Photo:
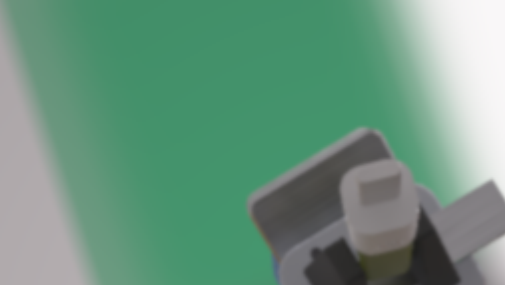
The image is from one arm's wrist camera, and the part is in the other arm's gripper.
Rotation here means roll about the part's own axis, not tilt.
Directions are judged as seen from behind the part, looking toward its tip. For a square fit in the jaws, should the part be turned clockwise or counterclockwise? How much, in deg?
clockwise, 17°
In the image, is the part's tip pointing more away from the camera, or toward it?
toward
